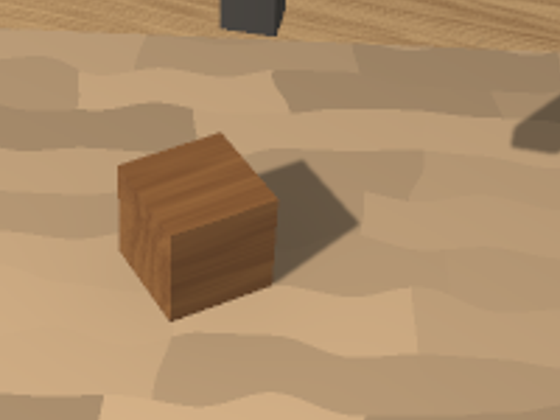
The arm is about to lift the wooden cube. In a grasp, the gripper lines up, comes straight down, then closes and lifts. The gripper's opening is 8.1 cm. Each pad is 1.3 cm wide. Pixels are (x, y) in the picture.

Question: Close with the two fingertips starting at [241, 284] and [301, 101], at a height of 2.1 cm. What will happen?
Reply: A finger catches its edge, and pushes it aside.
